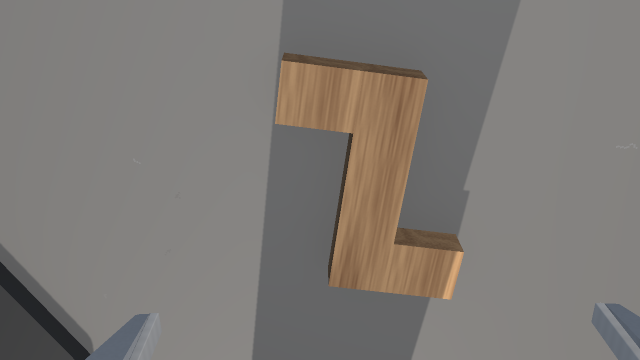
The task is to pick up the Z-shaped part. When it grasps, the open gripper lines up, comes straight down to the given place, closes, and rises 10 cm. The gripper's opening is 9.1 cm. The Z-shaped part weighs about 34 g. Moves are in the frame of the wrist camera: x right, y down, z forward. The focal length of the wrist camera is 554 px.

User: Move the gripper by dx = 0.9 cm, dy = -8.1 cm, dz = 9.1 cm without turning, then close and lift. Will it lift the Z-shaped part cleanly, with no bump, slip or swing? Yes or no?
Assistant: No
